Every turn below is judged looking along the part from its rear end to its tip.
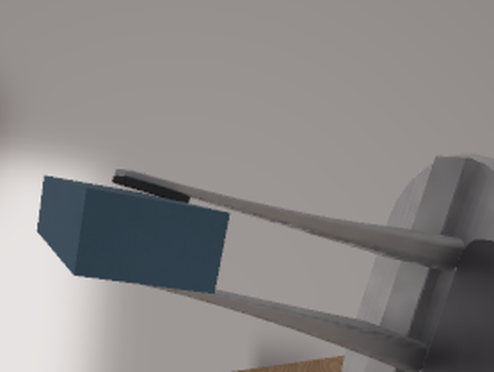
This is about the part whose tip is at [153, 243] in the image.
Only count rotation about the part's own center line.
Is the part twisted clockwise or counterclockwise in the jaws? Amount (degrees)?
5.6° clockwise

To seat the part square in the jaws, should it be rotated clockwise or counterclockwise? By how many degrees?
5.6° counterclockwise

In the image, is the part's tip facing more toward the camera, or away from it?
toward
